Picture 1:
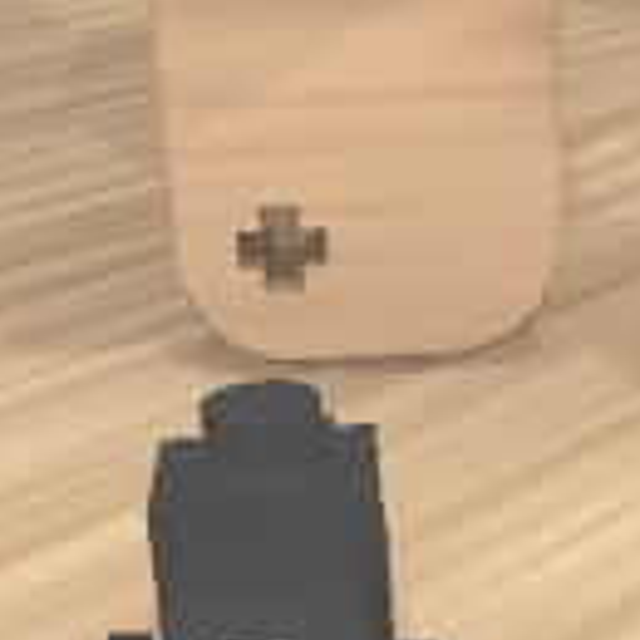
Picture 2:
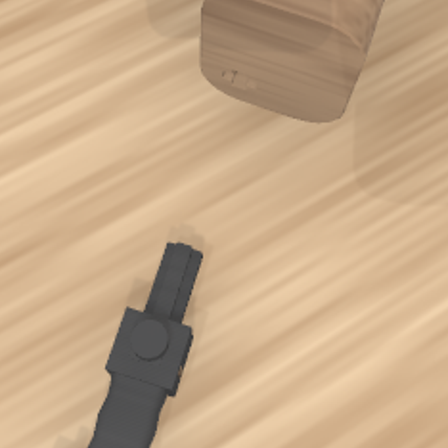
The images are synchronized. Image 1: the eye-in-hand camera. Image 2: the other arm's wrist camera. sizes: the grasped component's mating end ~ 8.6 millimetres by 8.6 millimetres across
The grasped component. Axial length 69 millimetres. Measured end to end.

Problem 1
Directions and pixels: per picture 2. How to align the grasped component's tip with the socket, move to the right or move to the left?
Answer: left
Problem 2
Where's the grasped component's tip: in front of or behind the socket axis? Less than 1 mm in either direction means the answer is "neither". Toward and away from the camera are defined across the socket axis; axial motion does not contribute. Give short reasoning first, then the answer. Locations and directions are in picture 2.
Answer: Picture 2: tip at x=185, y=248, socket at x=239, y=80
Picture 1: tip at x=281, y=442, socket at x=282, y=249
Let g be the gap along the axis, d the offset away from picture 2's camera, and s the offset to the right in picture 2
s ≈ 2.5 mm
In picture 2 it looks 41.3 mm out along the axis: 0.9 g + 0.43 d = 41.3
In picture 1 it looks 14.7 mm out along the axis: 0.26 g + 0.95 d - 0.16 s = 14.7
Solving: g = 44.1 mm, d = 3.8 mm
Answer: behind
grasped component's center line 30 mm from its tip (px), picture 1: x=275, y=601
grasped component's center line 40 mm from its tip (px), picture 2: x=126, y=425
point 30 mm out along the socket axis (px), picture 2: x=198, y=186
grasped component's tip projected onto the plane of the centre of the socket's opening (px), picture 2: x=246, y=89
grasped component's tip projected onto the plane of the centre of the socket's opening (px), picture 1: x=305, y=287
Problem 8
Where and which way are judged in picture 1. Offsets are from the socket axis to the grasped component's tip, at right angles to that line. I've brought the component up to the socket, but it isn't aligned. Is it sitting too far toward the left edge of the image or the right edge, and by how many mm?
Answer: The right edge, 3.0 mm
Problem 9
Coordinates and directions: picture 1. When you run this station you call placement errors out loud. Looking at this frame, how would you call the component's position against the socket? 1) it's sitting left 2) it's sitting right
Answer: 2
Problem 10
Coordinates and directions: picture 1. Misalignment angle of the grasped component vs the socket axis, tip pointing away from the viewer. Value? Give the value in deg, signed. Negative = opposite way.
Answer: 1
